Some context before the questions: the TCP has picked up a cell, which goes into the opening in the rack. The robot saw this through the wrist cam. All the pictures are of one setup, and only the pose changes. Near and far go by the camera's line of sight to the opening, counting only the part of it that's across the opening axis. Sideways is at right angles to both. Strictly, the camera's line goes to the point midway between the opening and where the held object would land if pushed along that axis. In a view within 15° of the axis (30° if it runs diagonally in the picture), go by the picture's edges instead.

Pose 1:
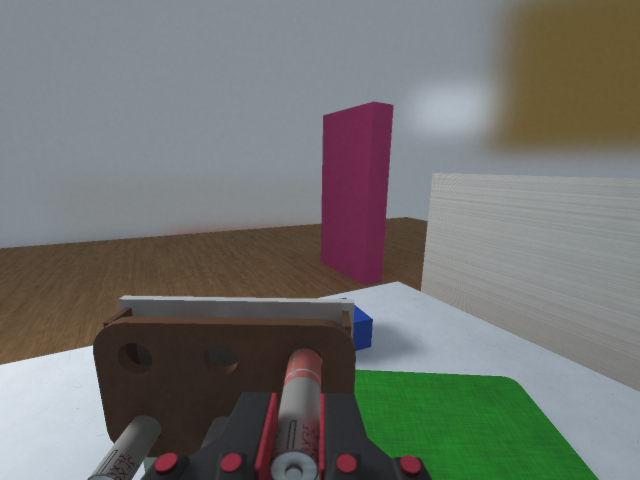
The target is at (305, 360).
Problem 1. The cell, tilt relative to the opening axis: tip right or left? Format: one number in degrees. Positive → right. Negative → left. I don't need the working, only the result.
0
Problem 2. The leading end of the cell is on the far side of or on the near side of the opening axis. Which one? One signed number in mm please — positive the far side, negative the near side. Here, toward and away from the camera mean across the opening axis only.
0.0
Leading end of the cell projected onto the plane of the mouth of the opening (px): (305, 360)
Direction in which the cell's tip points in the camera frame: [-0.01, -0.24, 0.97]

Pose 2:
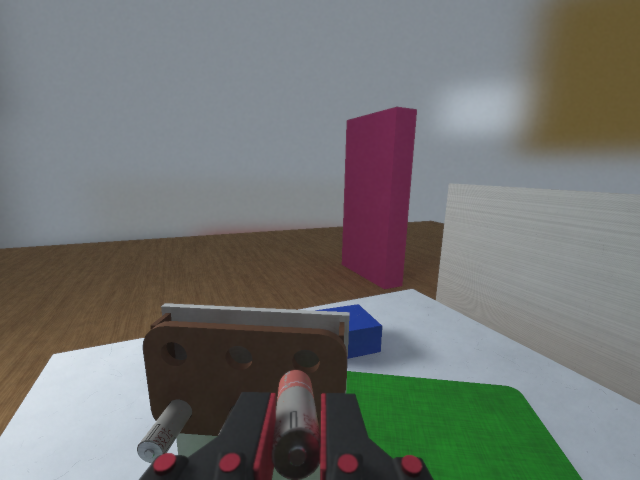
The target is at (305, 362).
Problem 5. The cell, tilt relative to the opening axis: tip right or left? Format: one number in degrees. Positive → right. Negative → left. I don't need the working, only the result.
-6
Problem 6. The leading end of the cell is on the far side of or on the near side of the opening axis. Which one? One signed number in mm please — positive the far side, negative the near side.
-9.3
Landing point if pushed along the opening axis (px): (305, 346)
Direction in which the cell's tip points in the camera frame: [-0.12, 0.07, 0.99]

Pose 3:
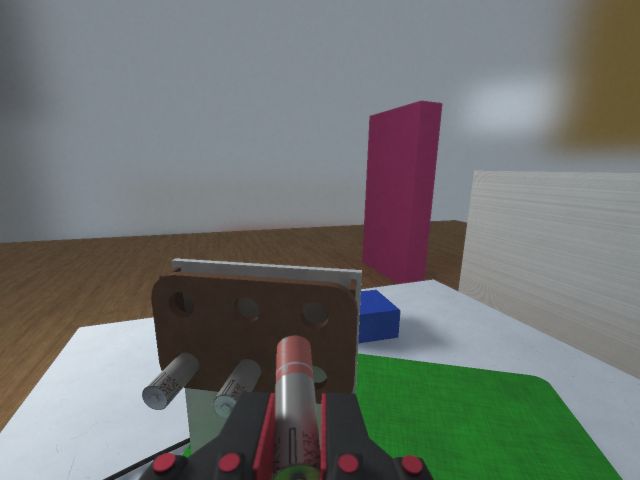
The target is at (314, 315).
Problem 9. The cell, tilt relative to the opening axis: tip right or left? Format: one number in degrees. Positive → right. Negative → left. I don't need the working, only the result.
-19
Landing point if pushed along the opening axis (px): (307, 315)
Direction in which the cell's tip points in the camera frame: [-0.12, -0.46, 0.88]

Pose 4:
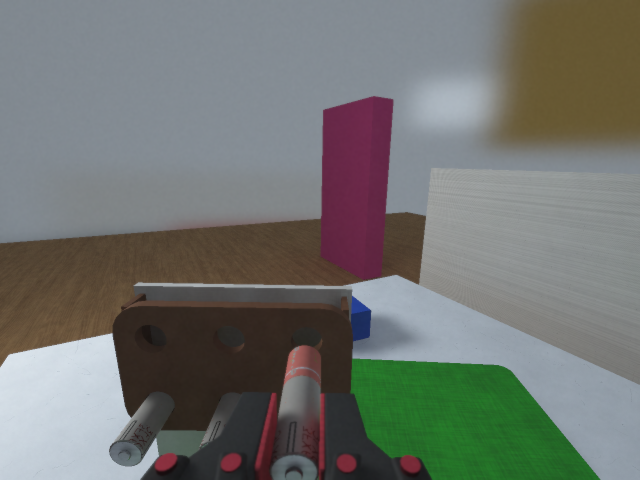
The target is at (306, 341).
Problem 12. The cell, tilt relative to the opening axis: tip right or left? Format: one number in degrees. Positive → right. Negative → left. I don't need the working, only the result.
0
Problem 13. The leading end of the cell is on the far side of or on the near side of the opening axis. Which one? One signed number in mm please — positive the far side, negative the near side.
-0.3
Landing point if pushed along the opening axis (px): (306, 340)
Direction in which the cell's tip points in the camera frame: [-0.01, -0.29, 0.96]

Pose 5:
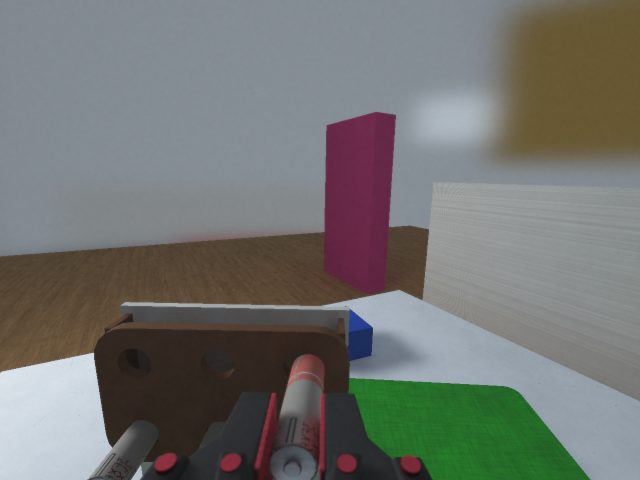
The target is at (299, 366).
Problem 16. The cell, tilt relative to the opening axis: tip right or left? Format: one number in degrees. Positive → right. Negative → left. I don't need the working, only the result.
2
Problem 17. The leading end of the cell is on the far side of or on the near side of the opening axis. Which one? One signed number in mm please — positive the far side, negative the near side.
-1.8
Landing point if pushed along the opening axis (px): (308, 364)
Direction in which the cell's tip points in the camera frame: [0.03, -0.16, 0.99]

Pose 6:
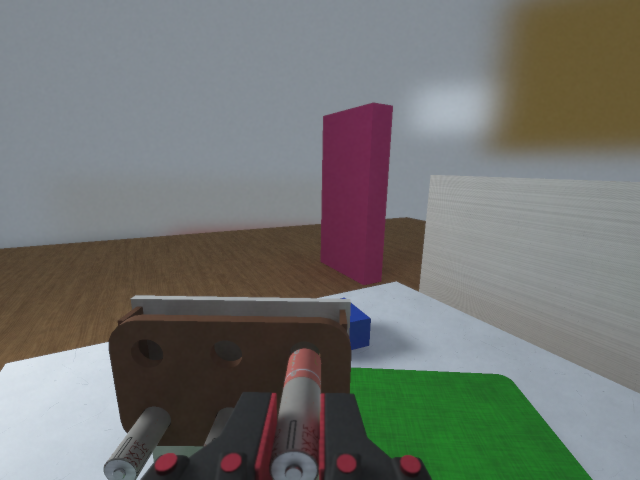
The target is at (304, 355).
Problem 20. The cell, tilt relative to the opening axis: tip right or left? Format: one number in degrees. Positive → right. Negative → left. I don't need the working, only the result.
0
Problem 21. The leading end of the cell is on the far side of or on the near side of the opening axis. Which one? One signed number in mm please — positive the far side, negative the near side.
-4.3
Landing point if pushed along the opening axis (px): (306, 347)
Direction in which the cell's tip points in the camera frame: [-0.01, -0.24, 0.97]

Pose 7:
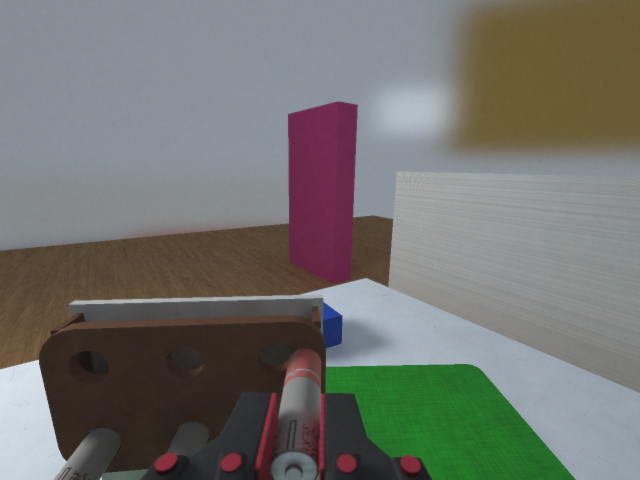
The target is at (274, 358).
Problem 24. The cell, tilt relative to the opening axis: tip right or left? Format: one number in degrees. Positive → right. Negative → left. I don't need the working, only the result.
6
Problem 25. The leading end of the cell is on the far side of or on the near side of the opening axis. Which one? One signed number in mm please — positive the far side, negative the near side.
2.0
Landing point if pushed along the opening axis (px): (304, 361)
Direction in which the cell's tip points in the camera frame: [-0.01, -0.24, 0.97]

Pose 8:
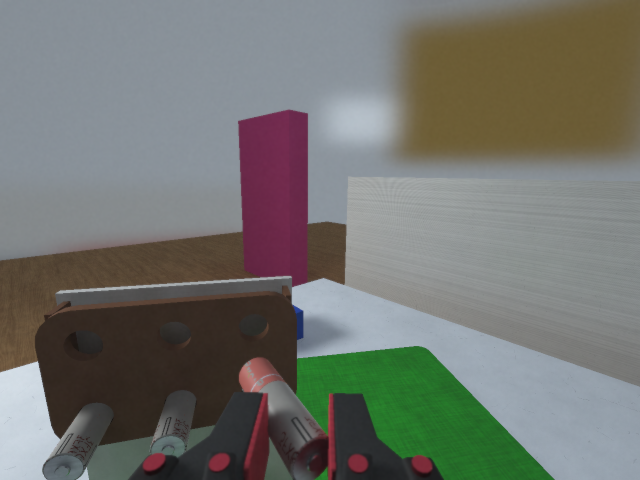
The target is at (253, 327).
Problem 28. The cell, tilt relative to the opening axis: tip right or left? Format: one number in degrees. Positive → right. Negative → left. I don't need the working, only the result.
-17
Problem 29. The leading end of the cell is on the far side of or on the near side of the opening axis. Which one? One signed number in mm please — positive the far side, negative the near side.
5.2
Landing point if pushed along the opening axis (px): (252, 337)
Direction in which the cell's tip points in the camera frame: [-0.53, -0.16, 0.83]
